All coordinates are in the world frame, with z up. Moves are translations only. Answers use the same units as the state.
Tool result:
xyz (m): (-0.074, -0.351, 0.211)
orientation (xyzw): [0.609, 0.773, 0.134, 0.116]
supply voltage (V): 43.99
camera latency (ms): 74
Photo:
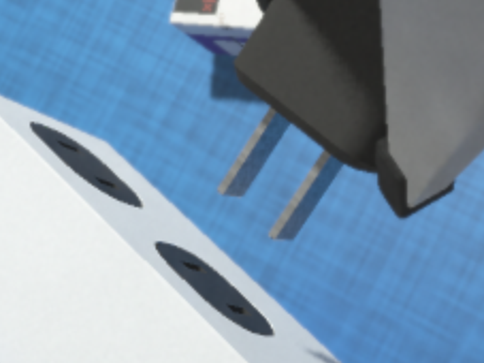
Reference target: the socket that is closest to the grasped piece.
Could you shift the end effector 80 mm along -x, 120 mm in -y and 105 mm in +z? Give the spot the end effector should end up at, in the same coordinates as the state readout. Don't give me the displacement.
(-0.154, -0.471, 0.316)
